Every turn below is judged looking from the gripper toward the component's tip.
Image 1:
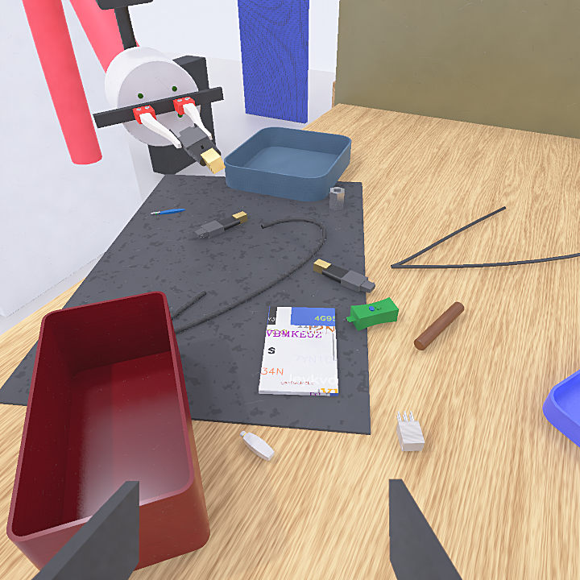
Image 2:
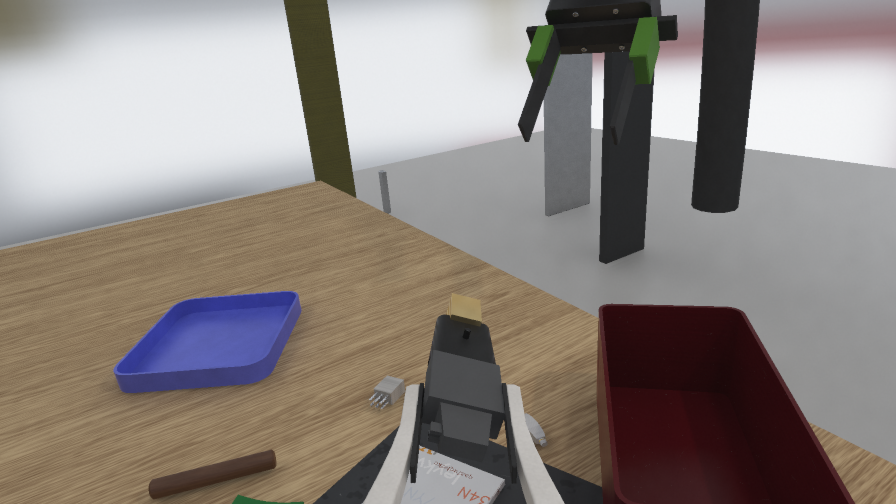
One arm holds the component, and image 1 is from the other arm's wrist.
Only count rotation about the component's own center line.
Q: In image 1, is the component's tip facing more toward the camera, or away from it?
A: Toward
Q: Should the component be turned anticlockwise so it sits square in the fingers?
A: Yes
